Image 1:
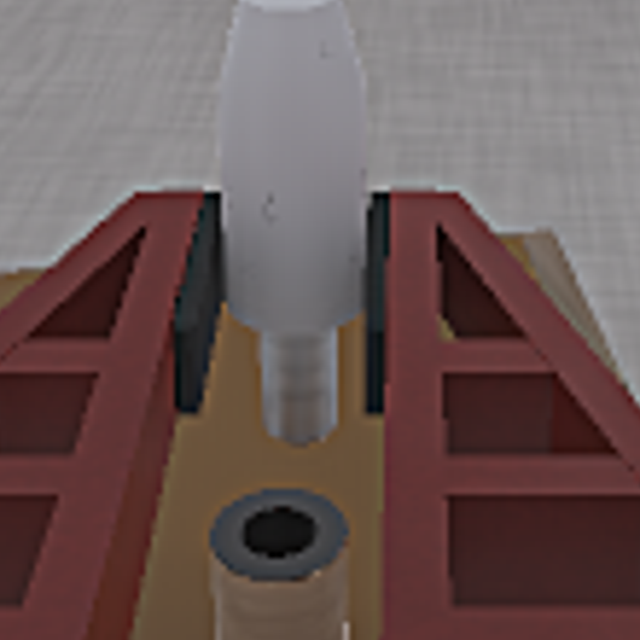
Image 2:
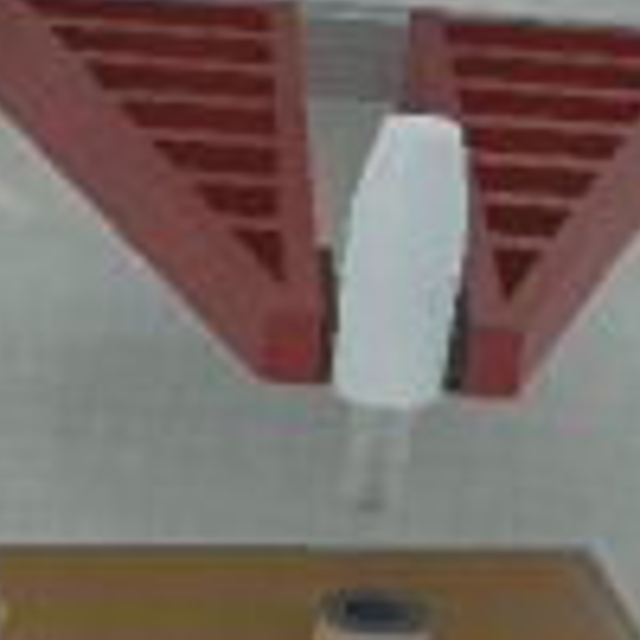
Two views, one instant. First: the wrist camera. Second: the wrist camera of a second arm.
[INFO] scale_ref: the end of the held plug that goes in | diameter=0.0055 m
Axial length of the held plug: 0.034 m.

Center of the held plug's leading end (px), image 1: [300, 428]
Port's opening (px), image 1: [279, 532]
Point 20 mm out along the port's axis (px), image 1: [272, 300]
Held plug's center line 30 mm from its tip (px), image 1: [291, 46]
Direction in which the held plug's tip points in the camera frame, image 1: [0.00, 0.95, 0.32]
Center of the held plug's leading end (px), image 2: [368, 500]
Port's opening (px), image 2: [375, 611]
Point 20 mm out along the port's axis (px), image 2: [405, 408]
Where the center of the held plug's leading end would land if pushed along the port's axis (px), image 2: [354, 602]
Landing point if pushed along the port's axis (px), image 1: [303, 546]

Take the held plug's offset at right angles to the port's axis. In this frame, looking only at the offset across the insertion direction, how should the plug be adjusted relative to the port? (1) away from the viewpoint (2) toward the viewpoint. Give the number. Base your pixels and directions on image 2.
2

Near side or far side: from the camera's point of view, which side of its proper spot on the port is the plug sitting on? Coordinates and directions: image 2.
Far side

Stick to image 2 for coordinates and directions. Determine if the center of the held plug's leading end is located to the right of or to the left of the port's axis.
Left

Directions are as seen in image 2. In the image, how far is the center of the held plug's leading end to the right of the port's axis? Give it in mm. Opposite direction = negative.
-2.1

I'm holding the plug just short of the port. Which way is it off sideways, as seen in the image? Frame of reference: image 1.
Right.

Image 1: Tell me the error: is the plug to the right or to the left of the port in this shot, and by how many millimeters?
To the right, 1.8 millimeters
